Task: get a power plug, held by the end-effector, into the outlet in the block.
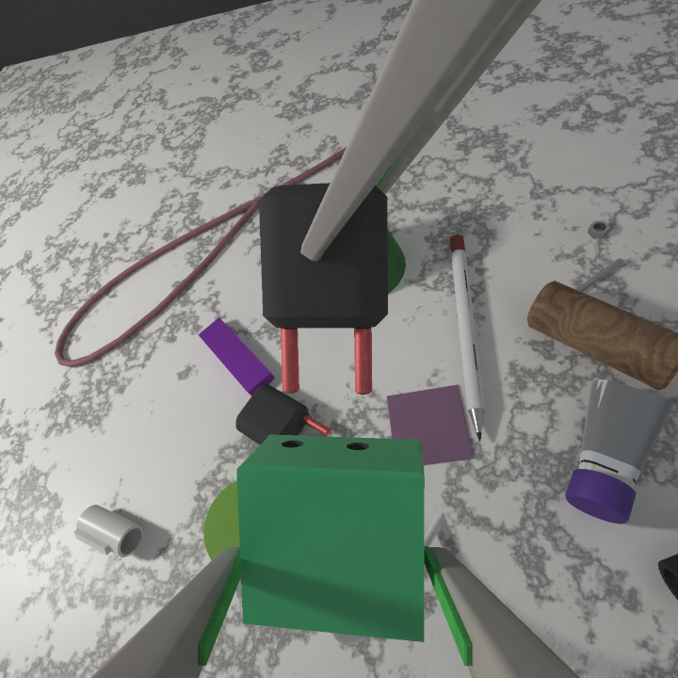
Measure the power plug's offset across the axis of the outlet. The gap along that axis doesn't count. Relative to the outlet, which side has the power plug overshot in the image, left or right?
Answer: Right
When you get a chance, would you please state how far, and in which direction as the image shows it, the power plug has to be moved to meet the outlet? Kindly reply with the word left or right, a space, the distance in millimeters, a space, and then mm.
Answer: left 0.9 mm
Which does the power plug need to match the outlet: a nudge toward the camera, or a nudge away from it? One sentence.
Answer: It needs a nudge away from the camera.
